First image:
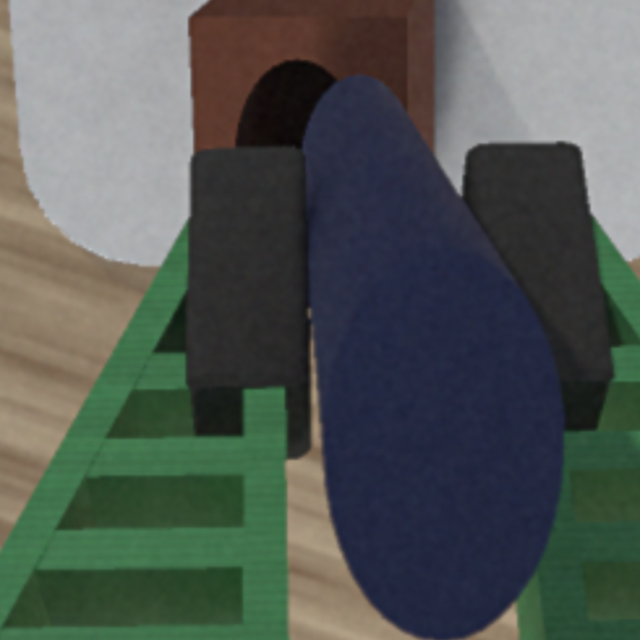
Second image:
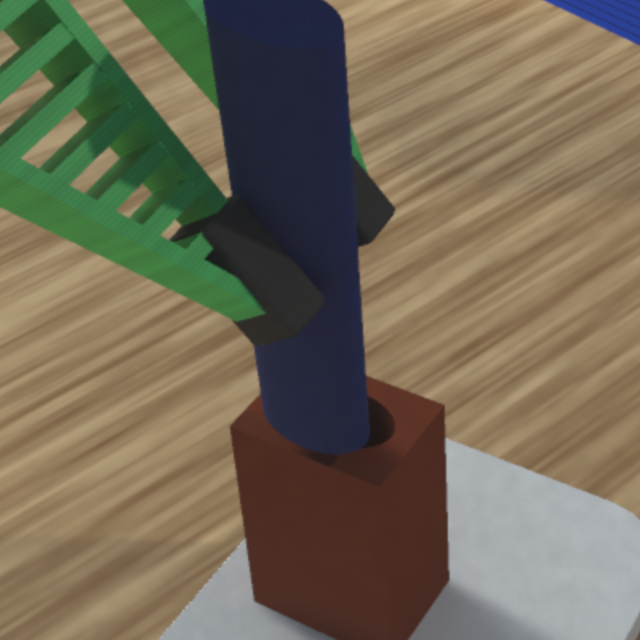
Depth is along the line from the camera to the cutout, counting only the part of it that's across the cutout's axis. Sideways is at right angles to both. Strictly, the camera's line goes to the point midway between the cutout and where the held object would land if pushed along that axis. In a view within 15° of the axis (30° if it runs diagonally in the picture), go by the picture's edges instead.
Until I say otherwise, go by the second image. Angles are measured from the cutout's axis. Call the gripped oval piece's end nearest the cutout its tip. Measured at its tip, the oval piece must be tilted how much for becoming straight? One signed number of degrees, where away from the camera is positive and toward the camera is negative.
-10°

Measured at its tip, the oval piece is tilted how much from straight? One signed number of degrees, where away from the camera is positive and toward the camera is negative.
+10°

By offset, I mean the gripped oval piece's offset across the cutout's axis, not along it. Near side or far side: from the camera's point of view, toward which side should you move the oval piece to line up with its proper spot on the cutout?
Far side

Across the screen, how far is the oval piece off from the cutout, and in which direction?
3.0 mm to the left

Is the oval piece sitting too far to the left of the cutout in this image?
Yes

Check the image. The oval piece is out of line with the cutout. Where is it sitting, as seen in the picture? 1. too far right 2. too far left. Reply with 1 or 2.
2
